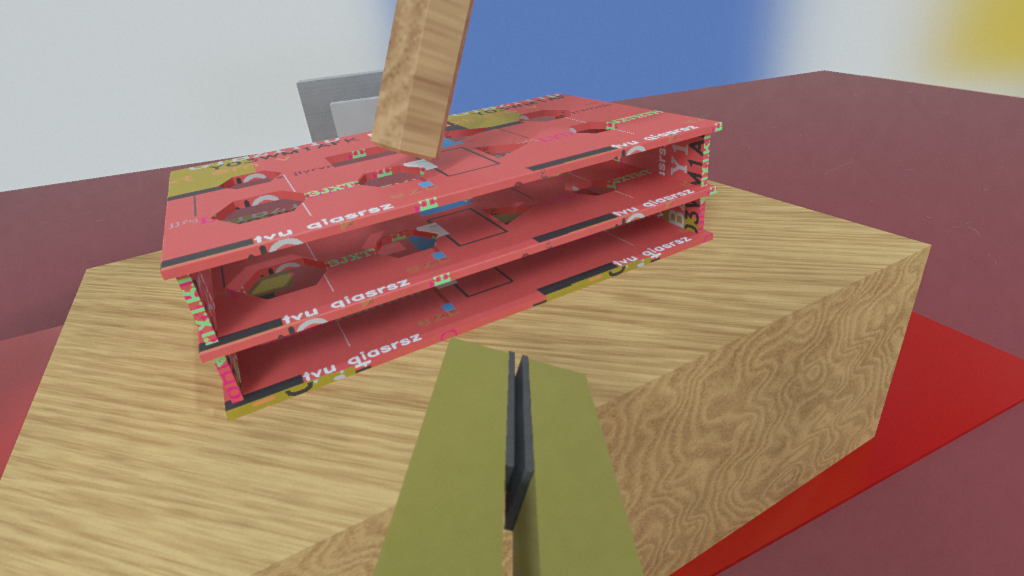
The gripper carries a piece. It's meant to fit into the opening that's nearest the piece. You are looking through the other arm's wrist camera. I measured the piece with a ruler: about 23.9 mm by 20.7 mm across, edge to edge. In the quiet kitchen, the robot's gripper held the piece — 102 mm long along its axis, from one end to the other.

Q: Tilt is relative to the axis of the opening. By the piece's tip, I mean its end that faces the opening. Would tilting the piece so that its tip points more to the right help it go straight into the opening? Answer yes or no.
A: yes
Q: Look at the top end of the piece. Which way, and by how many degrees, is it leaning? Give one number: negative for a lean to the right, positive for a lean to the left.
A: -23.0°
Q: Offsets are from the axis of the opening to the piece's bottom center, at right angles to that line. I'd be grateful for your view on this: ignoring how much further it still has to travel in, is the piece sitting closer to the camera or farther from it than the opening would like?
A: closer
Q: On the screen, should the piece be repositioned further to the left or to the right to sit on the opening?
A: It should be repositioned further to the left.
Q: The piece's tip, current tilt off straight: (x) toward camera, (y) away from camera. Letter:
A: x
